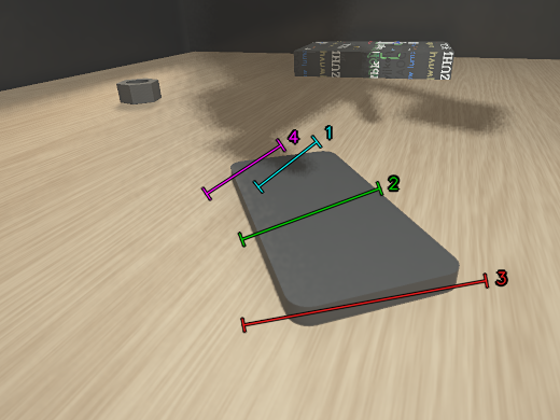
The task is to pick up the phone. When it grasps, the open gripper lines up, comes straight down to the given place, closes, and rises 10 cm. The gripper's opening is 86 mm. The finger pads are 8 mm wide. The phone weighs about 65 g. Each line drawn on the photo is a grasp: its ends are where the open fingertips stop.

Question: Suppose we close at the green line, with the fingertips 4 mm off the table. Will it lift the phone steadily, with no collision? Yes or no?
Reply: Yes
